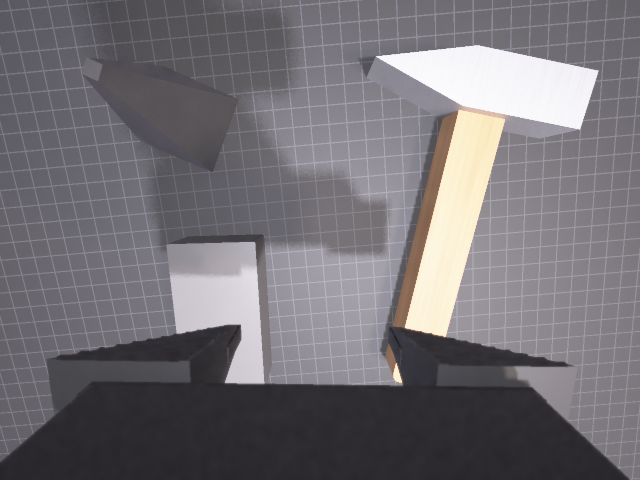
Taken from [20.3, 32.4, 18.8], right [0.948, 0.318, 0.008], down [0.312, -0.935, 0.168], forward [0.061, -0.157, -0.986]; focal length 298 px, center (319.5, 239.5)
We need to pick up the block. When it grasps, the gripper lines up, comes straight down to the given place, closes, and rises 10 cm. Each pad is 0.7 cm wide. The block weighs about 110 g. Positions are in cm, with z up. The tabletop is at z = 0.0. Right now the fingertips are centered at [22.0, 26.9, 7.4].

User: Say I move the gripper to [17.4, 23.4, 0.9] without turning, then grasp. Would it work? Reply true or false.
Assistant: true

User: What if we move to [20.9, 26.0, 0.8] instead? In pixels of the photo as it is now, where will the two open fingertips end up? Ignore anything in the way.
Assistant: [247, 290] and [342, 291]

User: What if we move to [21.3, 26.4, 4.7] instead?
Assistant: [239, 311] and [359, 312]

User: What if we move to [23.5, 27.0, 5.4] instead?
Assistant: [283, 319] and [408, 321]

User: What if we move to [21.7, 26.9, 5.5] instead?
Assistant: [246, 311] and [373, 313]

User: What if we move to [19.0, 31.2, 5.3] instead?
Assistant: [216, 205] and [350, 208]

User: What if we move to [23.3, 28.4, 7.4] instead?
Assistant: [283, 307] and [431, 309]

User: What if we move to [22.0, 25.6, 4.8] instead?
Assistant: [247, 329] and [367, 331]
